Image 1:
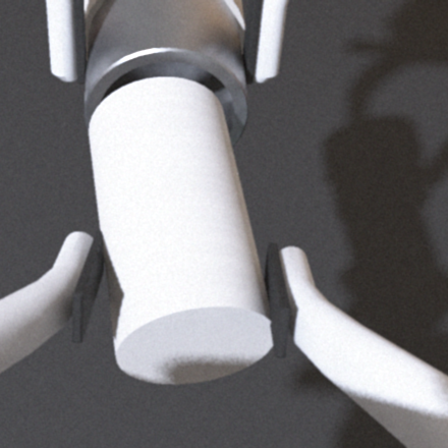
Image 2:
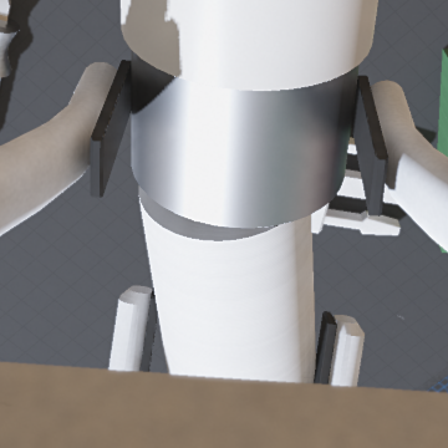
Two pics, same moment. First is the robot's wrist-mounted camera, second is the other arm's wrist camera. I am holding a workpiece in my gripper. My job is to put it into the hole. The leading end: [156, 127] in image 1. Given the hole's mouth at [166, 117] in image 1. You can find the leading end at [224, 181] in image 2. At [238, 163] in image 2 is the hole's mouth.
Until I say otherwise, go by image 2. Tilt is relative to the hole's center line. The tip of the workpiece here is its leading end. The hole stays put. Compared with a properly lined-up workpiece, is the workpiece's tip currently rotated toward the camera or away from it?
The tip is rotated 5° toward the camera.
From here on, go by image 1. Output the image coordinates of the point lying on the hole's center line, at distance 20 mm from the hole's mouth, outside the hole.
[169, 183]
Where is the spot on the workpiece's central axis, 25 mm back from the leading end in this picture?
[173, 221]
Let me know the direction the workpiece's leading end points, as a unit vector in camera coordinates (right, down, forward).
[-0.13, -0.84, 0.53]
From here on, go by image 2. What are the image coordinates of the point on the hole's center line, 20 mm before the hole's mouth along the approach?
[232, 256]
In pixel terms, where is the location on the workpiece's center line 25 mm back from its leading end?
[234, 284]
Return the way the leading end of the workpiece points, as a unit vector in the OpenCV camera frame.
[-0.07, -0.80, -0.60]
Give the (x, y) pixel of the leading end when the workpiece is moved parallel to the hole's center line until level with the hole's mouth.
[225, 163]
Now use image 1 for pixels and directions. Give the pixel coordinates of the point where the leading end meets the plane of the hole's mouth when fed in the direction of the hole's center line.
[156, 116]
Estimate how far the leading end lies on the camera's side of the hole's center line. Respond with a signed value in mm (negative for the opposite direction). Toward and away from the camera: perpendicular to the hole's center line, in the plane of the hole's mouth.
0
